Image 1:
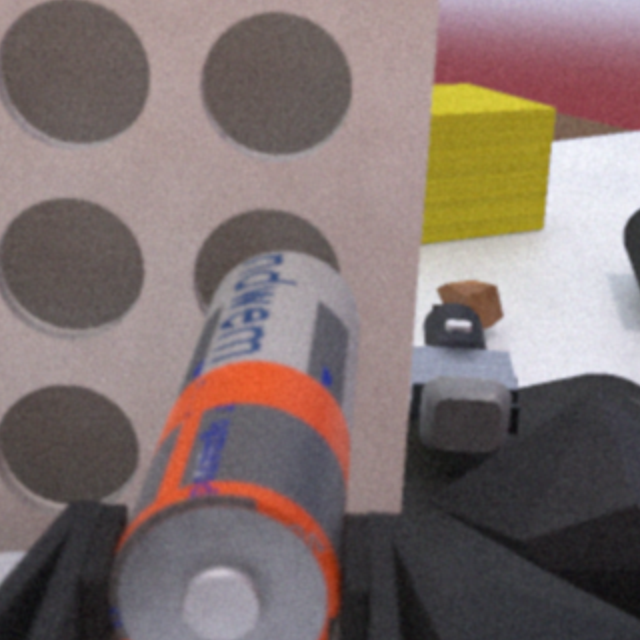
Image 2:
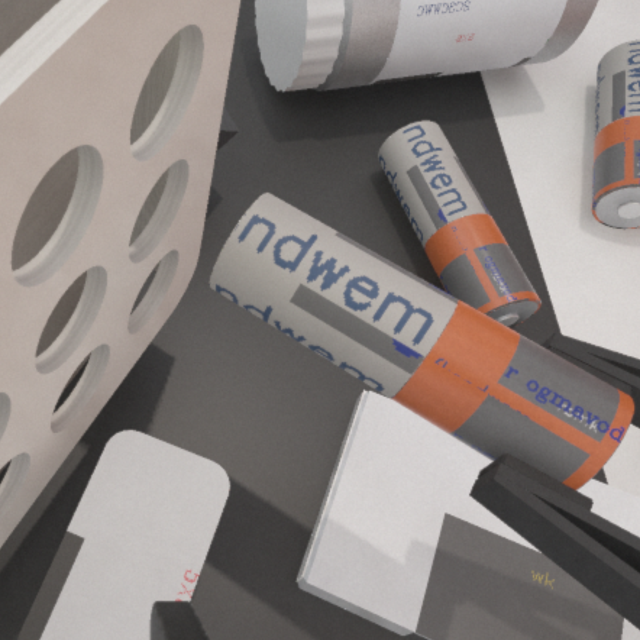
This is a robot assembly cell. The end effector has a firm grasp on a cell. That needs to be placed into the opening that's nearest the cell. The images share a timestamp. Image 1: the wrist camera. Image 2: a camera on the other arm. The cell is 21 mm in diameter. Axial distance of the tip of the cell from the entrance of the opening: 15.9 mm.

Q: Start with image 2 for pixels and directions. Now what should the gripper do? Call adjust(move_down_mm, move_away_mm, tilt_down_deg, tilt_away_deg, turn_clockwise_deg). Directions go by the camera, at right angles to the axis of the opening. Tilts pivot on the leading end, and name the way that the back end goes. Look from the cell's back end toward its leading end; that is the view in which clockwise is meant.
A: adjust(2.1, -2.7, -3, 0, 0)
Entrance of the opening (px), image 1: [266, 279]
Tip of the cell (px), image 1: [284, 321]
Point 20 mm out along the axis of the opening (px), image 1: [260, 323]
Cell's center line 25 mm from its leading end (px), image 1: [268, 395]
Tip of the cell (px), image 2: [238, 240]
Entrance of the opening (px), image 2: [159, 212]
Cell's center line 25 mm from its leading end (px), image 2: [353, 308]
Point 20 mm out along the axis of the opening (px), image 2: [249, 259]
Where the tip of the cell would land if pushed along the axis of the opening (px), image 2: [168, 204]
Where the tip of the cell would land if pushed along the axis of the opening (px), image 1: [288, 287]
